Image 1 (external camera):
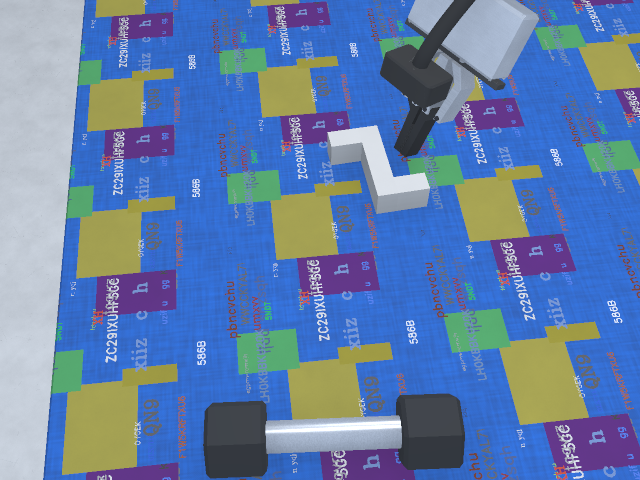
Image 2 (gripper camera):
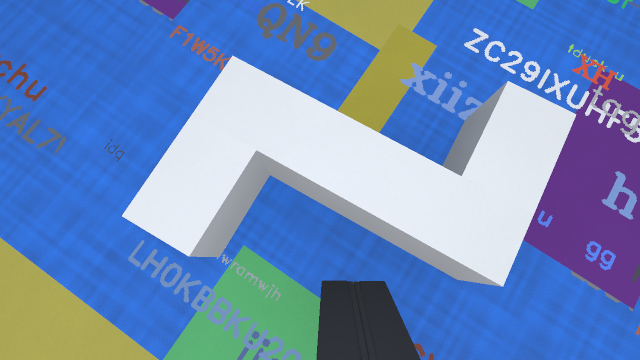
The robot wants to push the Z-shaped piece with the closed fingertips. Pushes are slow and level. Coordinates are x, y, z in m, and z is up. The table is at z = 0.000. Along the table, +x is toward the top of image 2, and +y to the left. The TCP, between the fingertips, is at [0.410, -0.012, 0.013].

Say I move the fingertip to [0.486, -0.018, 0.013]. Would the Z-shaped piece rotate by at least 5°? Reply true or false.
true

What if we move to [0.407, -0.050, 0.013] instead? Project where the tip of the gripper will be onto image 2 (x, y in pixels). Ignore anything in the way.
[496, 324]
